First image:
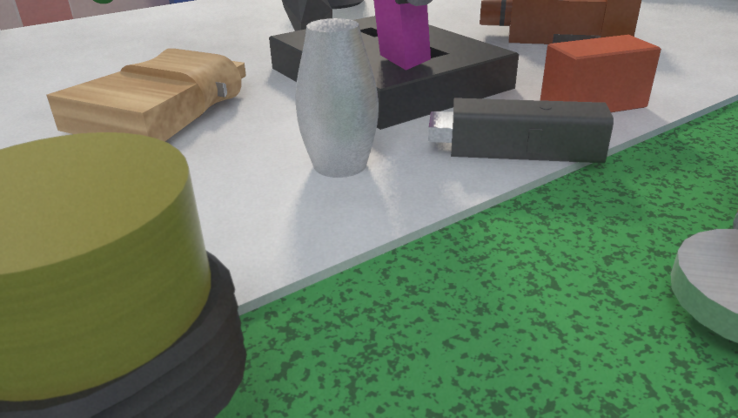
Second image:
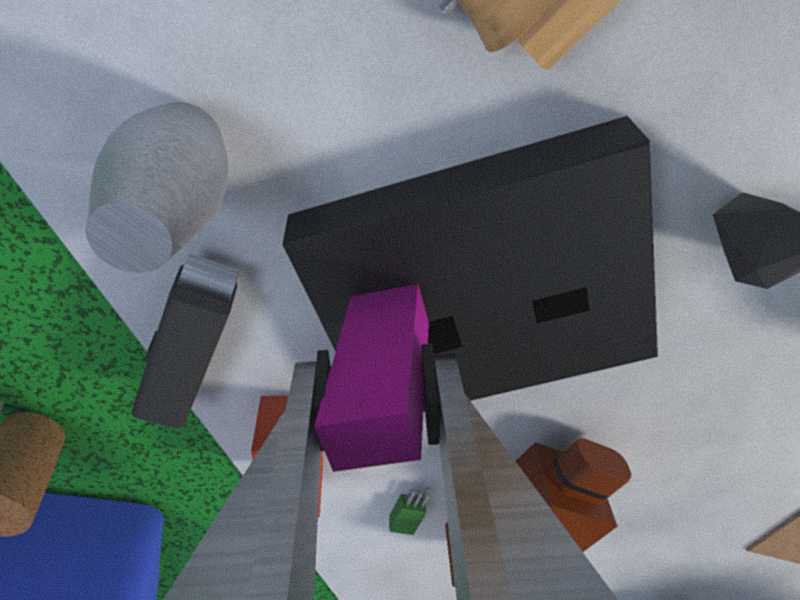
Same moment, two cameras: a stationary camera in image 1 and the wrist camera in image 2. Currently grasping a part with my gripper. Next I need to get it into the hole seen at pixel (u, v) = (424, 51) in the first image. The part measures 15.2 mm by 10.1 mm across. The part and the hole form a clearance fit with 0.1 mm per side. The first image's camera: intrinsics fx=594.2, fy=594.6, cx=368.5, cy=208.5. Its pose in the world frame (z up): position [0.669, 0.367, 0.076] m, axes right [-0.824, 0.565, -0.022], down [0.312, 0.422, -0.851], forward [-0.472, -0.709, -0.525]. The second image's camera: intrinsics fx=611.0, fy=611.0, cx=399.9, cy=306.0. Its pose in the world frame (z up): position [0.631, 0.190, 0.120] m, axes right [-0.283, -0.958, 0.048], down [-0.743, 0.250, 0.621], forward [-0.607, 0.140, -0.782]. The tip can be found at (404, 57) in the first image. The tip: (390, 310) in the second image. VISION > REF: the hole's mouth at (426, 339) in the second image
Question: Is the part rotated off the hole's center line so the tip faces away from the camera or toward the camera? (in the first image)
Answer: Away
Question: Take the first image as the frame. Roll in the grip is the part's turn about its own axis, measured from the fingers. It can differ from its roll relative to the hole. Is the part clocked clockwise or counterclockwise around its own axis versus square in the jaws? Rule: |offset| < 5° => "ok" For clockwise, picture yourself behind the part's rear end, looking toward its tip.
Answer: Counterclockwise
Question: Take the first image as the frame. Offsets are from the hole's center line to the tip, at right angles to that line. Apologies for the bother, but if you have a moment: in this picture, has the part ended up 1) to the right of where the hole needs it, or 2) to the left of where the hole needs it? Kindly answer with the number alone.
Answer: 2
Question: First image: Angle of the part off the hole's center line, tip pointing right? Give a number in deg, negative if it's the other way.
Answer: 5
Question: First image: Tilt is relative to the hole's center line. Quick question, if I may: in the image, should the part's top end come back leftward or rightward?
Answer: It should come back 5° rightward.
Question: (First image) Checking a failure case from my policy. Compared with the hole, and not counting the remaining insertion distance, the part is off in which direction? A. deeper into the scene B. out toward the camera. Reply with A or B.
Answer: B
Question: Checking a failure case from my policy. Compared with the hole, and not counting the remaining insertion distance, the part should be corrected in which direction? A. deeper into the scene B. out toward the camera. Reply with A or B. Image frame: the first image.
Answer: A
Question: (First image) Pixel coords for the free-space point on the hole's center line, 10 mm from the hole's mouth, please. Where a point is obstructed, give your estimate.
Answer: (425, 22)
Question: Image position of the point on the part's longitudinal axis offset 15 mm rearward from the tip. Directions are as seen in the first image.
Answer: (401, 14)
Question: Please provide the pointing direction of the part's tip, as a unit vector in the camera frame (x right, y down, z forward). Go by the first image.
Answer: [0.12, 0.75, 0.65]
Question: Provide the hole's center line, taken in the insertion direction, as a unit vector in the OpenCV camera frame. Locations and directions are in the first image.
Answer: [0.02, 0.85, 0.52]
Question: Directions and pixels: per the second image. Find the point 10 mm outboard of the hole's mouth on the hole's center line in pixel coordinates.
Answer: (429, 369)
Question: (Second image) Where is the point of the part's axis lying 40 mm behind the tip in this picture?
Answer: (370, 432)
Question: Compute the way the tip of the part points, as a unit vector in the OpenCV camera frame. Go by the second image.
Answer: [0.07, -0.50, 0.86]
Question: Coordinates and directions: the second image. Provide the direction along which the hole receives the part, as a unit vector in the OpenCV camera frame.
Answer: [-0.05, -0.62, 0.78]
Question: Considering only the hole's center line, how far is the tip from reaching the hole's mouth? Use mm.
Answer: 1.6 mm
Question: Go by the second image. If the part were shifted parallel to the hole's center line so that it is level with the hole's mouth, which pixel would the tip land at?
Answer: (389, 305)
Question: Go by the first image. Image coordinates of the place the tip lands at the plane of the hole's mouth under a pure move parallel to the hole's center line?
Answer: (404, 61)
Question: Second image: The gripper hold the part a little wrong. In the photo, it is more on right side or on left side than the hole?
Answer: Left side
